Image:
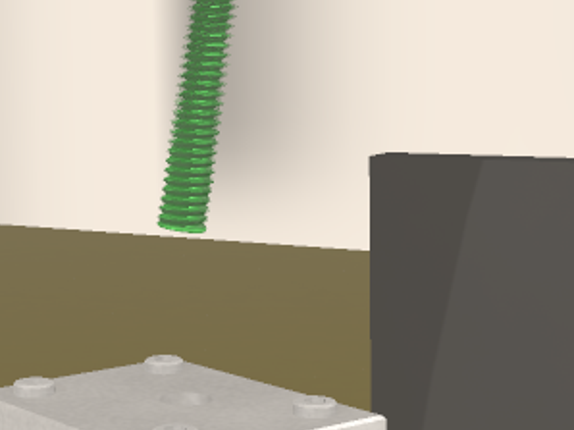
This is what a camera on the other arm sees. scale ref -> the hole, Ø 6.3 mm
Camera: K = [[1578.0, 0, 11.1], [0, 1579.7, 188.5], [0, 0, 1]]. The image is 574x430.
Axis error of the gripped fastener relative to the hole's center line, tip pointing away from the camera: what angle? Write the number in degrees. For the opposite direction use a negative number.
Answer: 0
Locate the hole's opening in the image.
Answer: x=185, y=399
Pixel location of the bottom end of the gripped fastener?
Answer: x=181, y=228
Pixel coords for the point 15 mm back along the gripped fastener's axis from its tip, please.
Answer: x=199, y=100
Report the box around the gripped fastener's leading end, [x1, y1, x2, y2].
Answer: [156, 223, 206, 233]
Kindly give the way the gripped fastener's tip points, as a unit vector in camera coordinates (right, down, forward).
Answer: [-0.12, 0.98, 0.13]
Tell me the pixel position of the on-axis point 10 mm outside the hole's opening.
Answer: x=184, y=314
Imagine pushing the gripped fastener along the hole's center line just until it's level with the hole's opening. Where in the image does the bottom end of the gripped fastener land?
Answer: x=184, y=399
